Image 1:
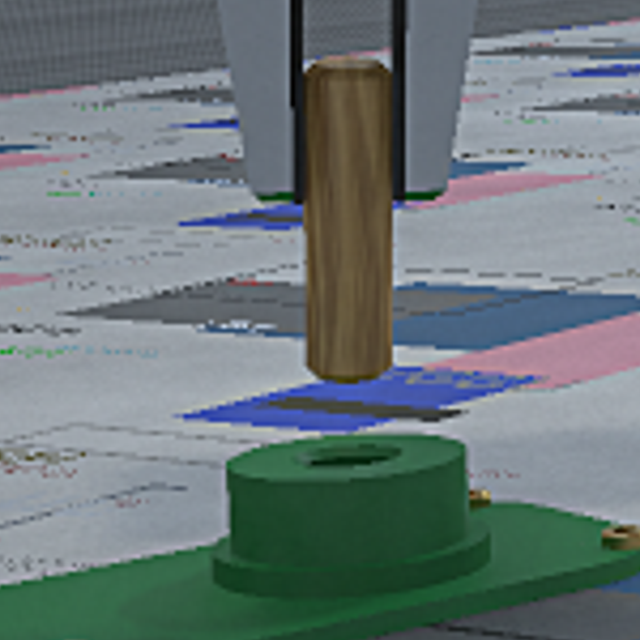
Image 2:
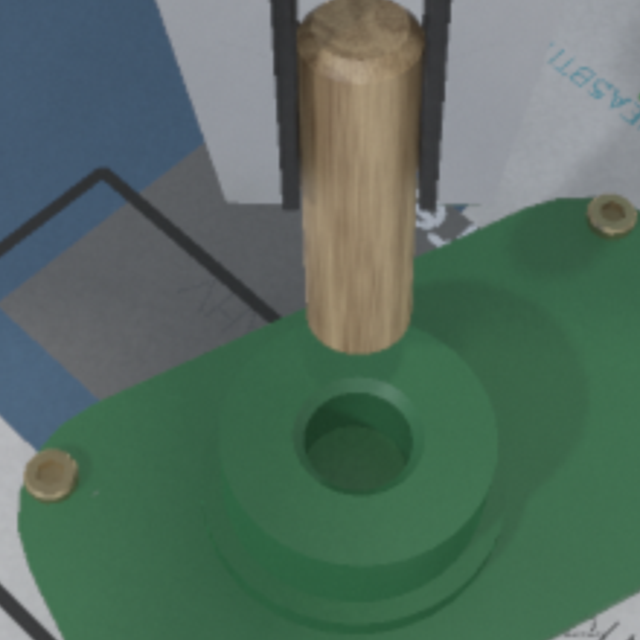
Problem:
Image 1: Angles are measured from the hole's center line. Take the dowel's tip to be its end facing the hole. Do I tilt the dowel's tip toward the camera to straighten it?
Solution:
Yes.
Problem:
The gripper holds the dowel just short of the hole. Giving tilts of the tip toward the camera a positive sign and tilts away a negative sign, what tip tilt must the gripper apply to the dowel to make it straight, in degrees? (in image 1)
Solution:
+7°
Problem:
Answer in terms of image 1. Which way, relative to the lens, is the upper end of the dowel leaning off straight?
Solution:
Toward the lens
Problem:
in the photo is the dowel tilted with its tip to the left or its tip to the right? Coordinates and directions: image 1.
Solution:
left
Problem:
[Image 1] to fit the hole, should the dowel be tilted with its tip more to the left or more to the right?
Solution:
right
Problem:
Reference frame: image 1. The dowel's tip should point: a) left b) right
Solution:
b
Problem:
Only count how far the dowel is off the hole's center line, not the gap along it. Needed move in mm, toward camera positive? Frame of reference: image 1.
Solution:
-6.1 mm
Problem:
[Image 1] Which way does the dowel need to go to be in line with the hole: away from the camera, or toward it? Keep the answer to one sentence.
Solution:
It needs to go away from the camera.
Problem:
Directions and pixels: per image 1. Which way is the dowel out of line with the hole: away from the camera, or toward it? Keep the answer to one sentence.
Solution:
It is out of line toward the camera.
